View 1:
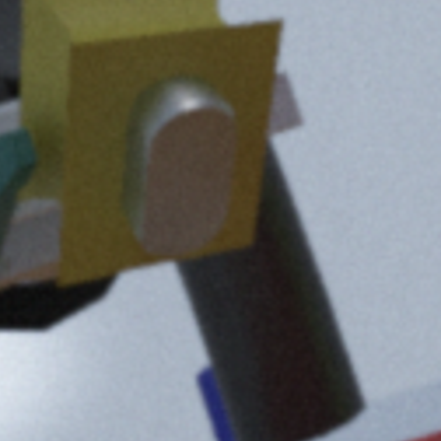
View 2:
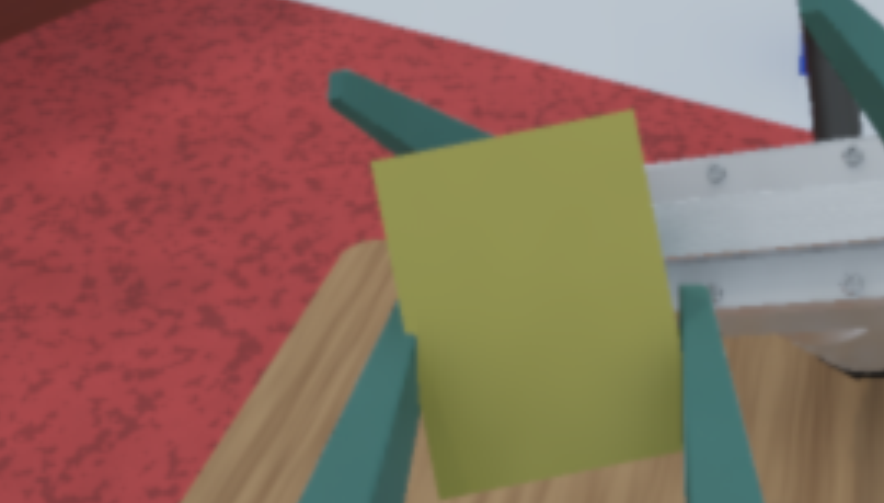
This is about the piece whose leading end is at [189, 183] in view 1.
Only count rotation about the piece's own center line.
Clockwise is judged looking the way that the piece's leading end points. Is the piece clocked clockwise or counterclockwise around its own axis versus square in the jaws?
counterclockwise

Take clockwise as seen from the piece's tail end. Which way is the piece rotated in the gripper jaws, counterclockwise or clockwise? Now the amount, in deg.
11 degrees counterclockwise

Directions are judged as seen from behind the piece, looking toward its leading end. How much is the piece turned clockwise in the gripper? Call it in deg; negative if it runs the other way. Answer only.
-11

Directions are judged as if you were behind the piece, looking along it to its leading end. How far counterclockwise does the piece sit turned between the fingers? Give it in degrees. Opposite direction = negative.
11
